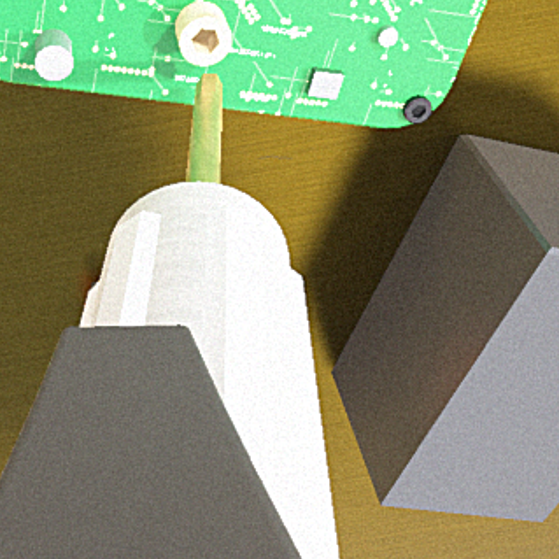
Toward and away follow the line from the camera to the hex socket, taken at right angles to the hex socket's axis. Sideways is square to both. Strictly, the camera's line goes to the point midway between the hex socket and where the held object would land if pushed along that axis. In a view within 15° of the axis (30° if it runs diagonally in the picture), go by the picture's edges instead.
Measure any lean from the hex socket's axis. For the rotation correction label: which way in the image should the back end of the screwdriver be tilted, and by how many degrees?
Right, 7°

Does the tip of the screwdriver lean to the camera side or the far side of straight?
It leans to the far side, by 12°.

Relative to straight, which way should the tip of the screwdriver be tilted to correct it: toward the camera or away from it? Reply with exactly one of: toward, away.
toward

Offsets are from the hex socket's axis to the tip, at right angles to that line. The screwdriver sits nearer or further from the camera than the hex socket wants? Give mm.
Further, 7.6 mm.

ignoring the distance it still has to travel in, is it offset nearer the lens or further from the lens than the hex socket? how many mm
further from the lens, 7.6 mm

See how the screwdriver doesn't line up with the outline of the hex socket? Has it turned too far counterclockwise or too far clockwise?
counterclockwise

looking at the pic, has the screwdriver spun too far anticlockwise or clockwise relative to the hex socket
anticlockwise

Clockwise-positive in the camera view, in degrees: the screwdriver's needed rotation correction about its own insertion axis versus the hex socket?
11°
